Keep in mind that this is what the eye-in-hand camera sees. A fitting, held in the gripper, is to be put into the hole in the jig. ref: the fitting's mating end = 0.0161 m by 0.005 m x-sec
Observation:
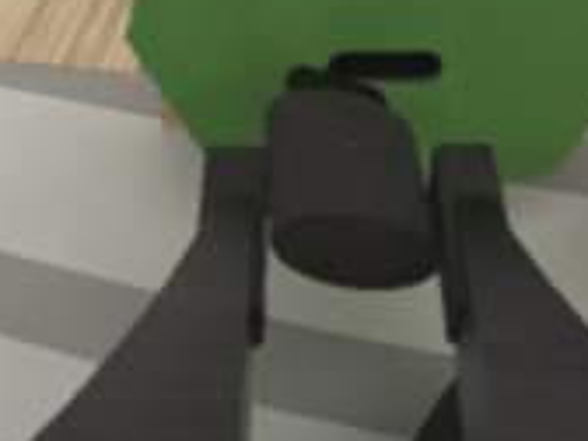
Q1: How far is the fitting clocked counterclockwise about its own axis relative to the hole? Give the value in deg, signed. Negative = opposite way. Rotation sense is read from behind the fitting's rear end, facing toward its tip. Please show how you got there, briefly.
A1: Across its tip, its midline runs from (288, 72) to (381, 102)
Matched to the hole, that would run from (283, 90) to (387, 86)
So it's rolled about 25° clockwise
=> -25
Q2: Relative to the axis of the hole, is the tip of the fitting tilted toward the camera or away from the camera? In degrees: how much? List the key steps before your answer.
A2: If it were straight, the fitting would be seen about 41° from end-on
It's seen about 41° from end-on
Its rear end leans 41 - 41 = 0°
=> 0°
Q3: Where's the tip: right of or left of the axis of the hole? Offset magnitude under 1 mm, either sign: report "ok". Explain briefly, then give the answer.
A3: Tip at (336, 88), hole at (384, 68)
Gap along the axis ≈ 4.5 mm
Pushed straight in, it lands at (334, 68)
Its miss has a component of 50.0 px left
Scale that way ≈ 6.74 px/mm
Offset = 50.0 / 6.74 = 7.4 mm
=> Left
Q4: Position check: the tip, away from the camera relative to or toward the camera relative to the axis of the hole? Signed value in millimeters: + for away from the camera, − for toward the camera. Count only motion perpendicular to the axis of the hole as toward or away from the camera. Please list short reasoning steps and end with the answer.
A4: Tip at (336, 88), hole at (384, 68)
Gap along the axis ≈ 4.5 mm
Pushed straight in, it lands at (334, 68)
Its miss has a component of 4.7 px toward the camera
Scale that way ≈ 5.18 px/mm
Offset = 4.7 / 5.18 = 0.9 mm
=> -0.9
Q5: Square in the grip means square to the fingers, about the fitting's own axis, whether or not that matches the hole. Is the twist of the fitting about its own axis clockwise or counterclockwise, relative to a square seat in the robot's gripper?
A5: Clockwise
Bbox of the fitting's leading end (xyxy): [286, 65, 384, 110]
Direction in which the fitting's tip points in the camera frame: [-0.06, -0.64, 0.77]
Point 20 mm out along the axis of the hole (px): (397, 164)
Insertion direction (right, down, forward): [-0.02, -0.64, 0.77]
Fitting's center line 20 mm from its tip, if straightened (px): (342, 189)
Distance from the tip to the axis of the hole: 7.5 mm
